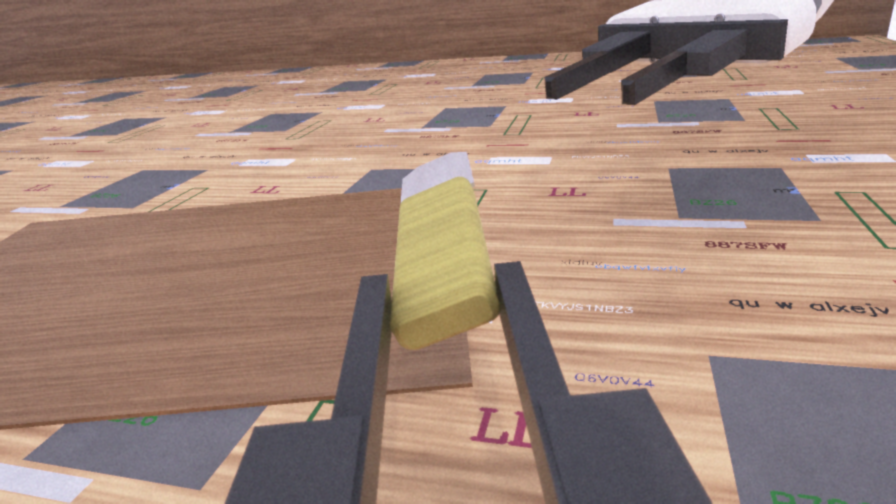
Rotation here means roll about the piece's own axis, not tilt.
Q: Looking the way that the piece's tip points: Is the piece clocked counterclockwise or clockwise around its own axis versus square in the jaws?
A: counterclockwise
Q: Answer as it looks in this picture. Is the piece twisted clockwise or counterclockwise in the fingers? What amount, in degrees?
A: 18° counterclockwise
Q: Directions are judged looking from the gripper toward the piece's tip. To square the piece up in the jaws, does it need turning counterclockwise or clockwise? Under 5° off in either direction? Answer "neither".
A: clockwise
